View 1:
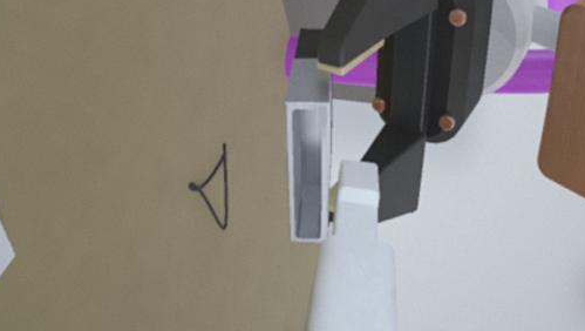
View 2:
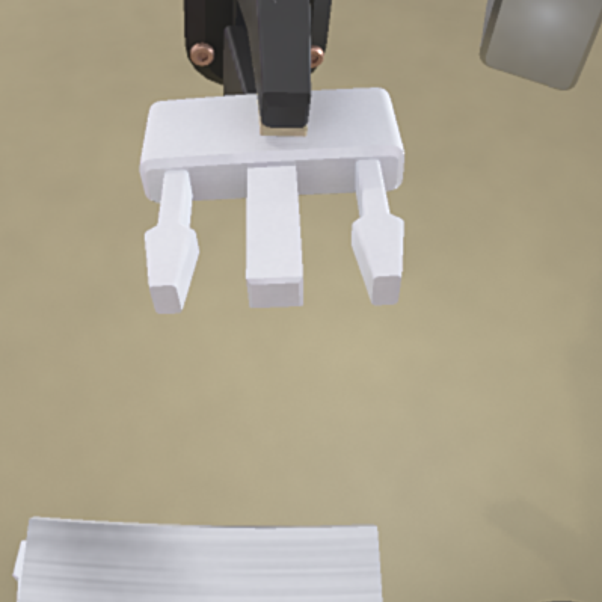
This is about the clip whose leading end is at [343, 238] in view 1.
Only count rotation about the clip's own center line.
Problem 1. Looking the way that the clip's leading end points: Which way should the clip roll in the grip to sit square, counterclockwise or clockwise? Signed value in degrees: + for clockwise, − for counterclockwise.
-7.4
